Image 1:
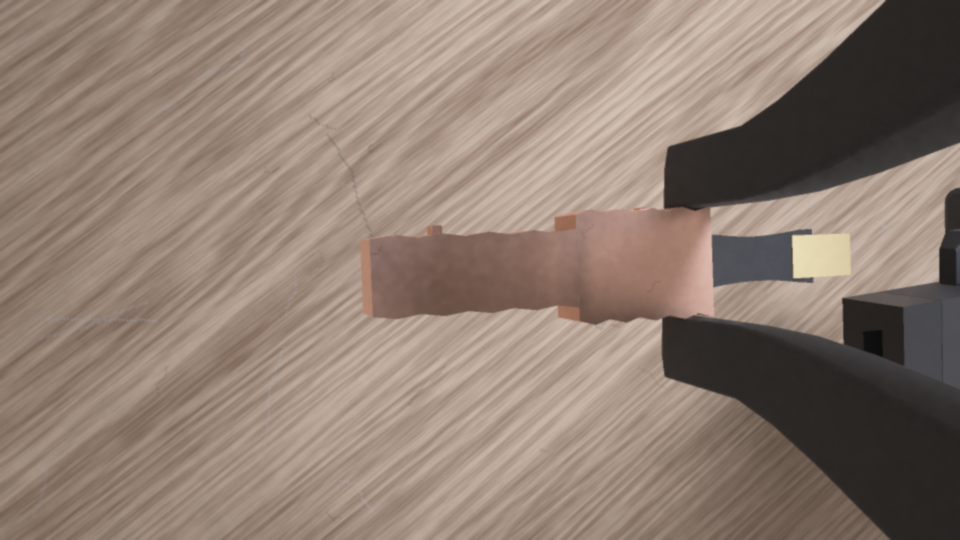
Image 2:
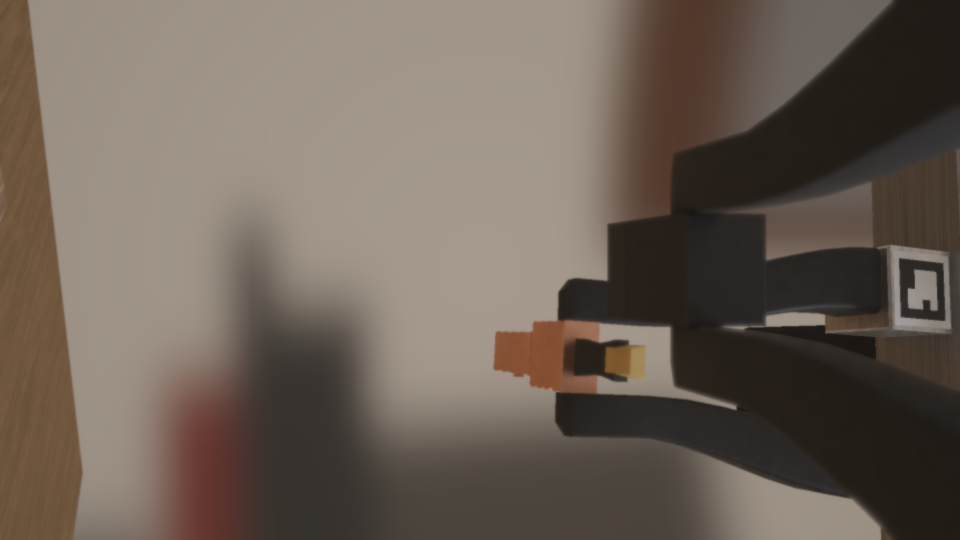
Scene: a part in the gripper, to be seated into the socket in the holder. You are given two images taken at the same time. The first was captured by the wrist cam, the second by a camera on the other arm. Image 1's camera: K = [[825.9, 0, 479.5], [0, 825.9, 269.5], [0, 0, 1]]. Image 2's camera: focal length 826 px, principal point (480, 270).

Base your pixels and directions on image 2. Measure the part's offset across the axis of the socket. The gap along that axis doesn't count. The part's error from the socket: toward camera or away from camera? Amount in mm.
Away from camera, 4.8 mm.
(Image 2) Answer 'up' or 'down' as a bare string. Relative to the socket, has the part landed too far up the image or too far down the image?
down
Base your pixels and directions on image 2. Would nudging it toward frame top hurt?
No
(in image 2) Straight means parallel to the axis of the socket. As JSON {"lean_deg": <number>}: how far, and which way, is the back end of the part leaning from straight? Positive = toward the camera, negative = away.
{"lean_deg": 3}
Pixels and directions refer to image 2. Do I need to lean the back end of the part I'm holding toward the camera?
No.
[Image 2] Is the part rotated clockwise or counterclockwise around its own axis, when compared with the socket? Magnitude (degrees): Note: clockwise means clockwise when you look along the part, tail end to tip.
Counterclockwise, 4°
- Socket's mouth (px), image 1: (872, 349)
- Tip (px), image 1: (843, 254)
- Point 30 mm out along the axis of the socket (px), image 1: (687, 386)
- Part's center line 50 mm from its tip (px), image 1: (468, 272)
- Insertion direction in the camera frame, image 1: [0.93, -0.12, 0.35]
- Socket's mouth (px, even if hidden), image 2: (640, 270)
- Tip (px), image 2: (638, 362)
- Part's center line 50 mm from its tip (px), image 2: (525, 352)
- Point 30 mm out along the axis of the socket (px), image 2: (571, 270)
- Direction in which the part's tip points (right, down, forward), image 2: [0.29, -0.07, -0.95]
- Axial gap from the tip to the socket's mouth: 7.5 mm
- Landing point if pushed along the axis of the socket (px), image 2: (659, 367)
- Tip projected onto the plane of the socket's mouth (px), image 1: (887, 247)
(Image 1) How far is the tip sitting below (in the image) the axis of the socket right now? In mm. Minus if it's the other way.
-13.0
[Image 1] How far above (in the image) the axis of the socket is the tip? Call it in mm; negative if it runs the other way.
+13.0
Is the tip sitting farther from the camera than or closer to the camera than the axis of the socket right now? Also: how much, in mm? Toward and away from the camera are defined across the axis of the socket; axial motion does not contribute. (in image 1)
Closer, 6.4 mm
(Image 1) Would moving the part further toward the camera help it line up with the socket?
No
